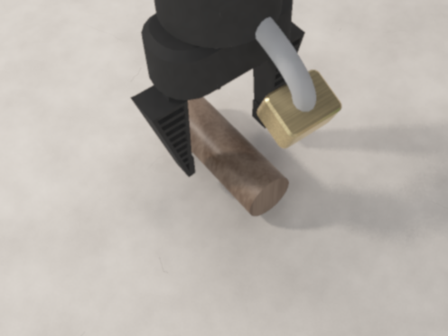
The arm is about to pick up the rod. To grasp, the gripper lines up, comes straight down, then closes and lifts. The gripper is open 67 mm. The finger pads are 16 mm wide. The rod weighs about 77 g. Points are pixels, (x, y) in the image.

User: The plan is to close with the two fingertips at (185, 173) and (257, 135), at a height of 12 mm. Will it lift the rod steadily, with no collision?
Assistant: Yes
